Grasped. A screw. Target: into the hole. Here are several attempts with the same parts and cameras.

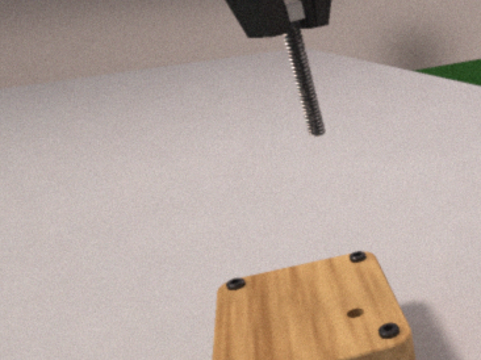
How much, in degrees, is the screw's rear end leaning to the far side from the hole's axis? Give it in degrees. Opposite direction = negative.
-7
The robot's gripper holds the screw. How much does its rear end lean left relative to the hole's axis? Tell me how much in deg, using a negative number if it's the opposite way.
2
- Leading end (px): [317, 133]

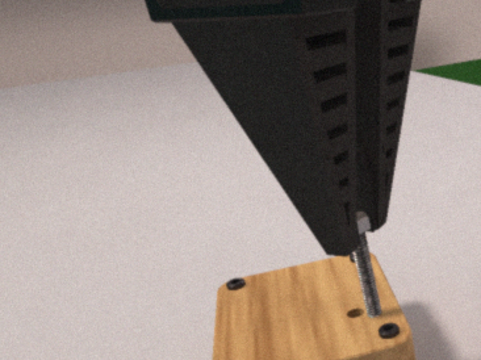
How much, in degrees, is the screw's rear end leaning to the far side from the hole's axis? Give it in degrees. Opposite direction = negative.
-1
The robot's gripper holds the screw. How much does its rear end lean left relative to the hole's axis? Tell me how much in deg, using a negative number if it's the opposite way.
1
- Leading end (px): [374, 313]

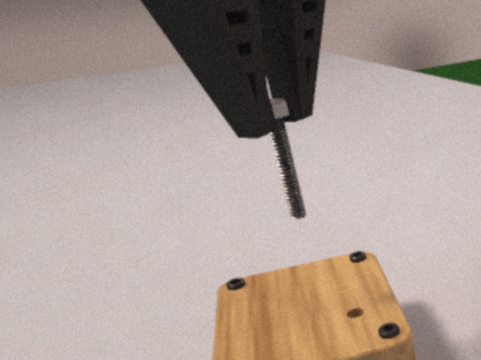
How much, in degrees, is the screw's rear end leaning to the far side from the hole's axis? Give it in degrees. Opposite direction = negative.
0
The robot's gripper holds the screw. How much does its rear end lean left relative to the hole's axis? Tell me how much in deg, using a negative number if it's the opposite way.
0
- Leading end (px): [298, 216]
